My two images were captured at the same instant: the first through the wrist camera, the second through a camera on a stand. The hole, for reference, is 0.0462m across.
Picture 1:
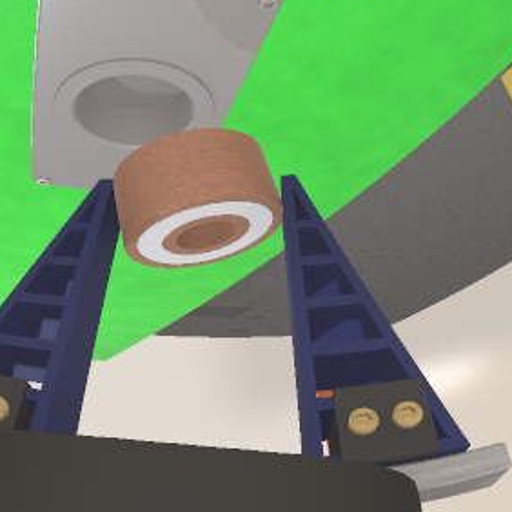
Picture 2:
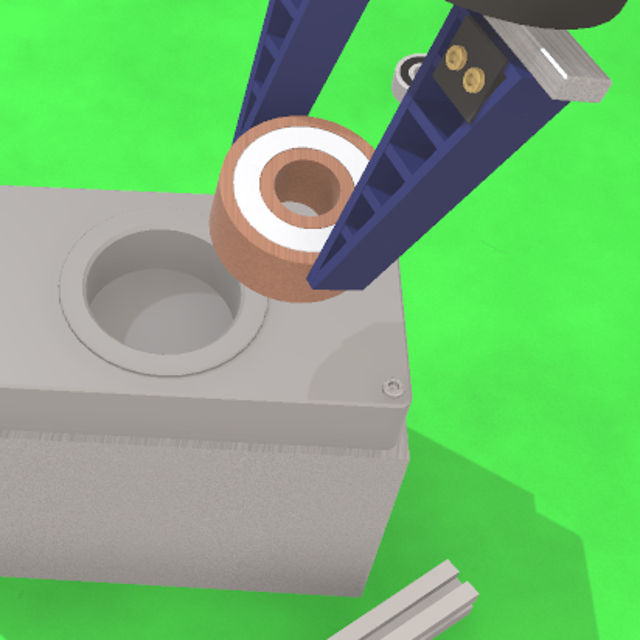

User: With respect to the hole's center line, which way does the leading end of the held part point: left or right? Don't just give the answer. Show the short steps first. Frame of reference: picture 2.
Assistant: Leading end at x=292, y=228
20 mm back along its center line: x=306, y=189
If it were straight, that would be at x=302, y=180
The difference has a component of 5.5 px right
At about 3.92 px/mm, that's 5.5 / 3.92 = 1.4 mm
Its rear end leans asin(1.4 / 20) = 4° that way, so its leading end points left
So: left

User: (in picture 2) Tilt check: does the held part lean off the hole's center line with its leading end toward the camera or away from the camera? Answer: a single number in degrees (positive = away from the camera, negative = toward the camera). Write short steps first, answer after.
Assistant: If it were straight, the held part would be seen about 40° from end-on
It's seen about 33° from end-on
Its rear end leans 40 - 33 = 7° toward the camera, so its leading end points away from the camera
So: 7

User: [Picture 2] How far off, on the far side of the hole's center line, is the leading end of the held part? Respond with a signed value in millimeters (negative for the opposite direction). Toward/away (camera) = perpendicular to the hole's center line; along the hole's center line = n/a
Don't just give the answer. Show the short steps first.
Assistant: Picture 2: leading end at x=292, y=228, hole at x=163, y=287
Picture 1: leading end at x=189, y=173, hole at x=134, y=115
Let g be the gap along the axis, d the offset away from picture 2's camera, and s the offset to the right in picture 2
s ≈ 33.5 mm
In picture 2 it looks 18.9 mm out along the axis: 0.61 g + 0.79 d - 0.05 s = 18.9
In picture 1 it looks 17.2 mm out along the axis: 0.81 g - 0.16 d - 0.57 s = 17.2
Solving: g = 43.3 mm, d = -7.4 mm
So: -7.4

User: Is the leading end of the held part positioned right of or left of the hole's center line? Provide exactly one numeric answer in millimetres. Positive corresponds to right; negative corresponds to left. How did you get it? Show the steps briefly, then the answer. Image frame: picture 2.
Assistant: Leading end at x=292, y=228, hole at x=163, y=287
Gap along the axis ≈ 43.3 mm
Pushed straight in, it lands at x=274, y=323
Its miss has a component of 114.9 px right
Scale that way ≈ 3.43 px/mm
Offset = 114.9 / 3.43 = 33.5 mm
So: 33.5

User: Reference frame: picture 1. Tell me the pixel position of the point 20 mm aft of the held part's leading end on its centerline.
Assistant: x=205, y=233

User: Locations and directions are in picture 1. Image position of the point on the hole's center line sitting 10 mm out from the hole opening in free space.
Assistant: x=134, y=136

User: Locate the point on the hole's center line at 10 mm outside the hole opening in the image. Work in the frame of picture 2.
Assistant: x=165, y=266

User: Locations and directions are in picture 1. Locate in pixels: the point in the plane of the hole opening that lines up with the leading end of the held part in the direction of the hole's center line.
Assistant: x=181, y=64
